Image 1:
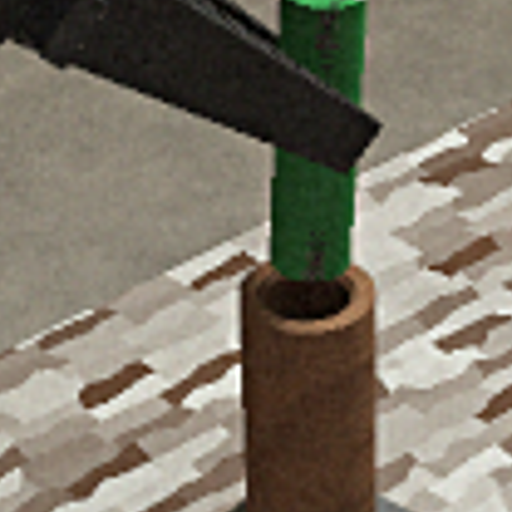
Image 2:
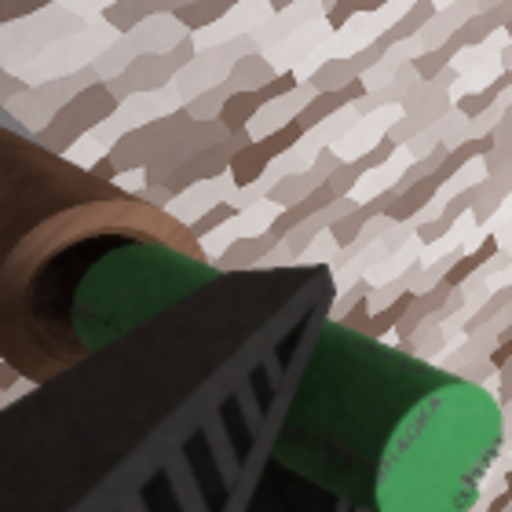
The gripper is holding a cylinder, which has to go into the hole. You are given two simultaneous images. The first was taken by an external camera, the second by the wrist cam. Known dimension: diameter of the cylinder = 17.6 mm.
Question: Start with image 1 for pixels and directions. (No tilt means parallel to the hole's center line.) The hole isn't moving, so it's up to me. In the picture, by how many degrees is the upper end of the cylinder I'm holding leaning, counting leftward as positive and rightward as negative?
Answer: -3°

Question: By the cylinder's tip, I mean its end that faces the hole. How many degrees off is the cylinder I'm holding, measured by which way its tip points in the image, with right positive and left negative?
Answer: -3°

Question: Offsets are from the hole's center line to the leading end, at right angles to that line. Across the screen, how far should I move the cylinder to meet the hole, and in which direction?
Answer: 1 mm to the left

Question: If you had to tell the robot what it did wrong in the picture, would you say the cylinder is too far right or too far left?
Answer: I'd say it's too far right.

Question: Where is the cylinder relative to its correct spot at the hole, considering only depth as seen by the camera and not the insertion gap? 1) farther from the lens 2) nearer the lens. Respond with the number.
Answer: 1

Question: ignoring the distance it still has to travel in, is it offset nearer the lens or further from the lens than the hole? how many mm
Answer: further from the lens, 2 mm

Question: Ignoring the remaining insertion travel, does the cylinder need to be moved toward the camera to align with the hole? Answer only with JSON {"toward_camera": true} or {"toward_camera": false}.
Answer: {"toward_camera": true}

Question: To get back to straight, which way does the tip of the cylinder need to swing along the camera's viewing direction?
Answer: Away from the camera

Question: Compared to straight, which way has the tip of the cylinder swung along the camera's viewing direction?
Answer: Toward the camera
